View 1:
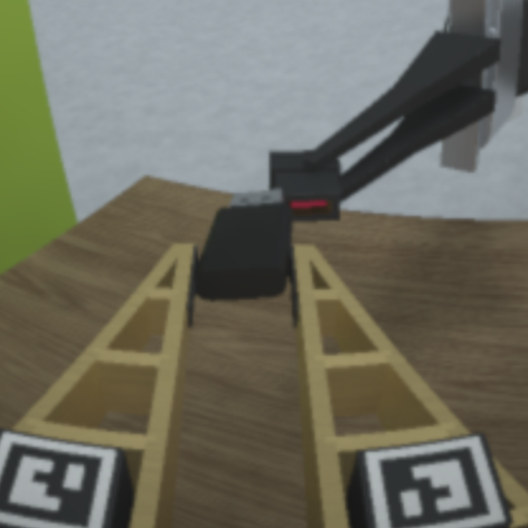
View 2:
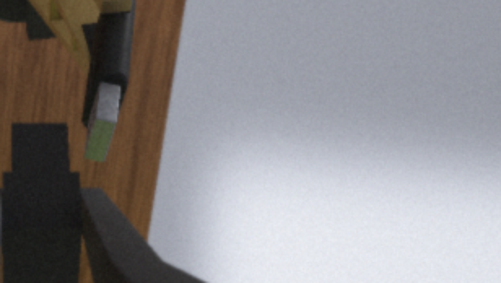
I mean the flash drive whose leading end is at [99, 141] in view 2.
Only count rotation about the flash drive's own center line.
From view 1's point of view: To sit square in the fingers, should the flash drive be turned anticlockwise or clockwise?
clockwise

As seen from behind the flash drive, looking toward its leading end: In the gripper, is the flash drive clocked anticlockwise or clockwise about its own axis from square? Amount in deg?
9 degrees anticlockwise

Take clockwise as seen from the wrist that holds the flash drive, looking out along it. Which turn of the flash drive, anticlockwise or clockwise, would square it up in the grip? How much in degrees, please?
9 degrees clockwise
